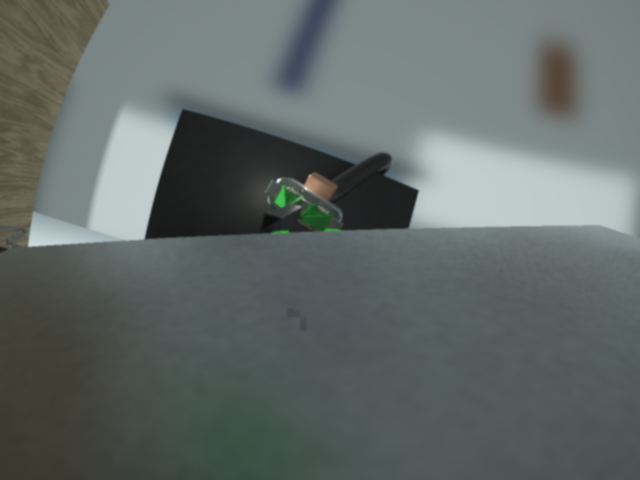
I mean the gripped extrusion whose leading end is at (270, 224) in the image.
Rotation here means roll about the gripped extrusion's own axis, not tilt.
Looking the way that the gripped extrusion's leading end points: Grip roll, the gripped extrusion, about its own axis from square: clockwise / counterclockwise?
clockwise

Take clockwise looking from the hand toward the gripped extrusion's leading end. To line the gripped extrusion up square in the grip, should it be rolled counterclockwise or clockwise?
counterclockwise

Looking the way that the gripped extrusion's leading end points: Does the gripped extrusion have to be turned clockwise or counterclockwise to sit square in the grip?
counterclockwise

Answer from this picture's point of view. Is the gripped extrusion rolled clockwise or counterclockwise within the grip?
counterclockwise
